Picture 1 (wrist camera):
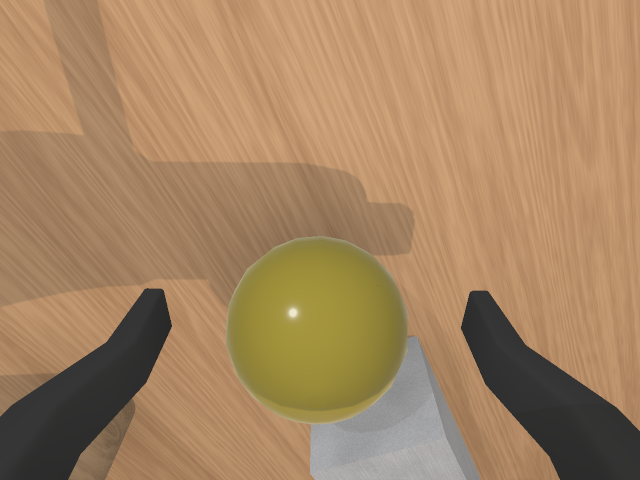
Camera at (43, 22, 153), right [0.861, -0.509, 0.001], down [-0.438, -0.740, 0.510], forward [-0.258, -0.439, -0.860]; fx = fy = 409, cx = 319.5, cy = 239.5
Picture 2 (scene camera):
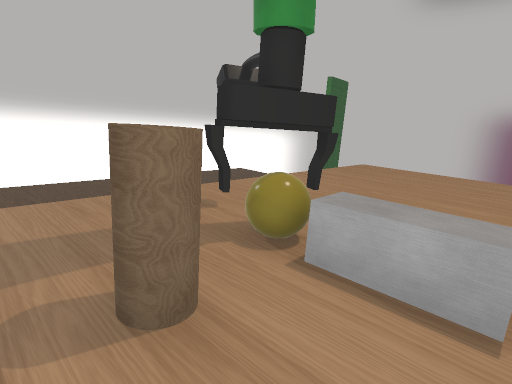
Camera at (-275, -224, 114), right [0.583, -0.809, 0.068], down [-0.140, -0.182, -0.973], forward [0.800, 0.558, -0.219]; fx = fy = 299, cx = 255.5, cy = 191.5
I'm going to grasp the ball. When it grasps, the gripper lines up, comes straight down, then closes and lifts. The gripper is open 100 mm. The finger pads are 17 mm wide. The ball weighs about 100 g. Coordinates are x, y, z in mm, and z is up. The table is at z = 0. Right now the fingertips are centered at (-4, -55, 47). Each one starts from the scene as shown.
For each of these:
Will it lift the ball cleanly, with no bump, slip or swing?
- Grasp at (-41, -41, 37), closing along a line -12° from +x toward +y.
No
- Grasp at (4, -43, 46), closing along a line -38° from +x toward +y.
No
